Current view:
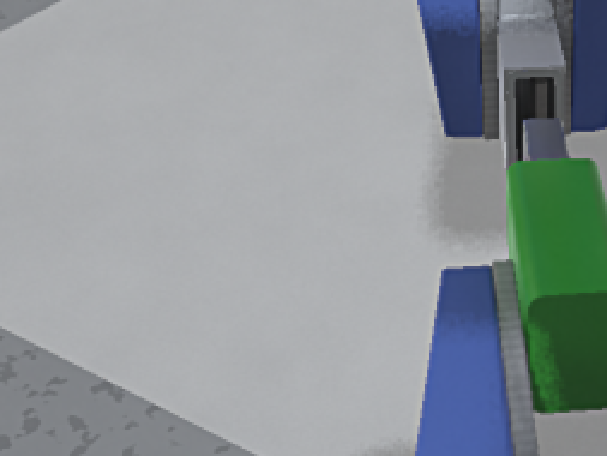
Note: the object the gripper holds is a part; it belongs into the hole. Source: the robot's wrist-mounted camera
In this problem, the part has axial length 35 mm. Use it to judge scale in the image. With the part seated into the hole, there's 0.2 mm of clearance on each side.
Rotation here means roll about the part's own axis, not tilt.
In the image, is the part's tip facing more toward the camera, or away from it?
away
